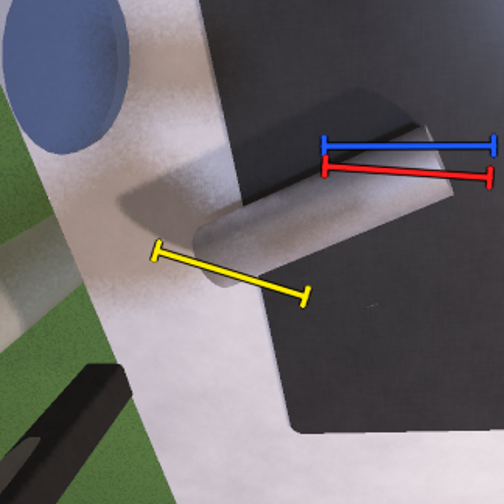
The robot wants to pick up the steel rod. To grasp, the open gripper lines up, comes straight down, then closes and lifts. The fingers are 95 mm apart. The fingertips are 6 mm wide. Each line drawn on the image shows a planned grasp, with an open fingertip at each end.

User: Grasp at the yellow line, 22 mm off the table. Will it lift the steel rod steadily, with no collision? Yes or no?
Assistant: No
